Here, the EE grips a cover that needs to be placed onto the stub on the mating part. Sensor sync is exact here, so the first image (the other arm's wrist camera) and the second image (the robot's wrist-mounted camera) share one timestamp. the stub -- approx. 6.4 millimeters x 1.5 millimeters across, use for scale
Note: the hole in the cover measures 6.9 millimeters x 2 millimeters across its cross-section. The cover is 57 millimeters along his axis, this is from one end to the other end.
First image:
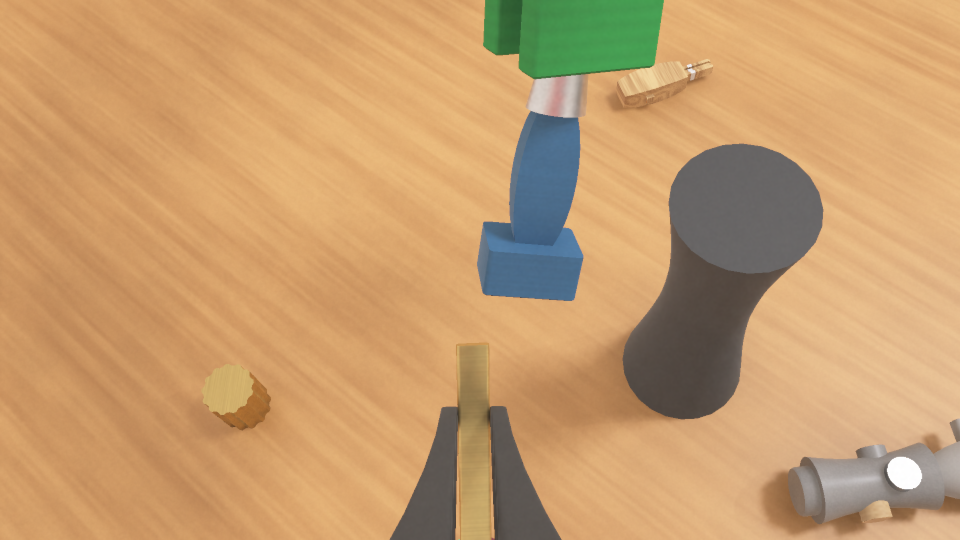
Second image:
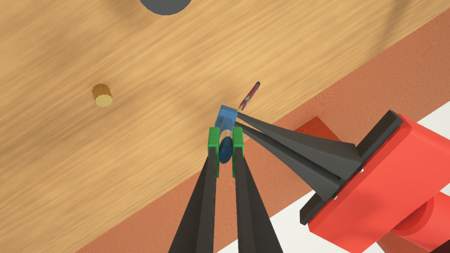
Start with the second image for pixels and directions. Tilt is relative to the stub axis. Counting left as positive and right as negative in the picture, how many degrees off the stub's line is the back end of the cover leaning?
-17°

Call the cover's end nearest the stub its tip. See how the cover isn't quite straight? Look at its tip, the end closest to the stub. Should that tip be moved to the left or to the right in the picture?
Right

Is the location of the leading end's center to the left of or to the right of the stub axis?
right

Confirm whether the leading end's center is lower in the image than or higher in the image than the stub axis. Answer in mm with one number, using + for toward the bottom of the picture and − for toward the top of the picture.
-10.8

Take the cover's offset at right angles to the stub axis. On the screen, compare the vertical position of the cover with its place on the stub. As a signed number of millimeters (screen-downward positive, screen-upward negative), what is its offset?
-10.8 mm

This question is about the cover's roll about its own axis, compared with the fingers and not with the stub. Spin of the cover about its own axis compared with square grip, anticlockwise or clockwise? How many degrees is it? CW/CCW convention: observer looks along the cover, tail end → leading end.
clockwise, 19 degrees
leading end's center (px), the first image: [524, 282]
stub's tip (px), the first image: [472, 344]
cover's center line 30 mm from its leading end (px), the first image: [551, 134]
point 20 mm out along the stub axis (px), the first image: [471, 241]
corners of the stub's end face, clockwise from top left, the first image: [456, 343], [488, 342], [489, 344], [456, 346]
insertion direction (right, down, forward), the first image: [0.01, 0.98, 0.22]
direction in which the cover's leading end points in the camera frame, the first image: [-0.13, 0.87, 0.47]
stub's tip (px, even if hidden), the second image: [228, 124]
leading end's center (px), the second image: [225, 117]
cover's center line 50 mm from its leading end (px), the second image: [225, 148]
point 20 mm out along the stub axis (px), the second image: [221, 134]
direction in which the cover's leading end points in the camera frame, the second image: [0.00, -0.41, 0.91]
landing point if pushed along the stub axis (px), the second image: [229, 112]
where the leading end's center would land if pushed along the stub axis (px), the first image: [524, 337]

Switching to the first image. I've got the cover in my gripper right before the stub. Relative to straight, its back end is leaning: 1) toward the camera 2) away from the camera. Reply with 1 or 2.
1

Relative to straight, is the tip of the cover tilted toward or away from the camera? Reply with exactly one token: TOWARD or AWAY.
AWAY
